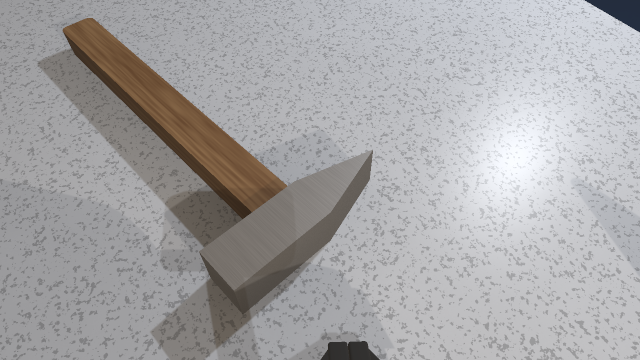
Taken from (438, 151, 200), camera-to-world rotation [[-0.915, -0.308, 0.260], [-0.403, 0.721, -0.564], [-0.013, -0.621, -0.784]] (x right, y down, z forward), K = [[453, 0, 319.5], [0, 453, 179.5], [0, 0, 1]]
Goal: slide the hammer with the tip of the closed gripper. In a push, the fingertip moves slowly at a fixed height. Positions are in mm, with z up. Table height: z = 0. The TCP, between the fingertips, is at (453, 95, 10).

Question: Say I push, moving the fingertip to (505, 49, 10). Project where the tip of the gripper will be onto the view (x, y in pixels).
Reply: (283, 227)

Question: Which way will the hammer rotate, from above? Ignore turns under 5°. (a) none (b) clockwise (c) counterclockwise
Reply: a

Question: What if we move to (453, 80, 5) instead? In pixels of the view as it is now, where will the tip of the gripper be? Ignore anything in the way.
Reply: (360, 330)

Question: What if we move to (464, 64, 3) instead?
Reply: (348, 291)
